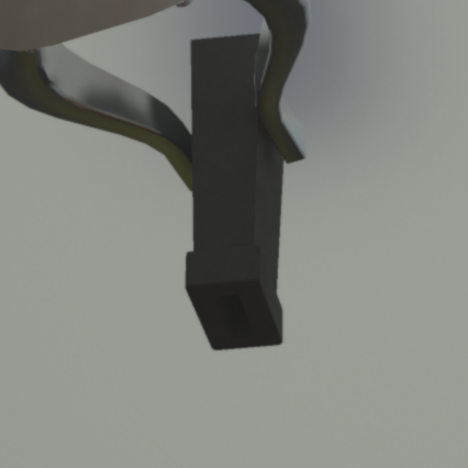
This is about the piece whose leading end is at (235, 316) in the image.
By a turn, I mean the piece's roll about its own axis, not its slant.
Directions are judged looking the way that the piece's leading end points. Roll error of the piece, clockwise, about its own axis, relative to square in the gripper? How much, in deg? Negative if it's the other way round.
-11

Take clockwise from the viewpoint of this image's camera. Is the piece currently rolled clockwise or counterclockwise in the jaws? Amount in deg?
clockwise, 11°

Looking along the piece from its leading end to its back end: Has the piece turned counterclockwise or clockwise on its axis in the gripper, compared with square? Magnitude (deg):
clockwise, 11°

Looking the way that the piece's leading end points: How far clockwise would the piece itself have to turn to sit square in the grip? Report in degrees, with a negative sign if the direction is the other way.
11
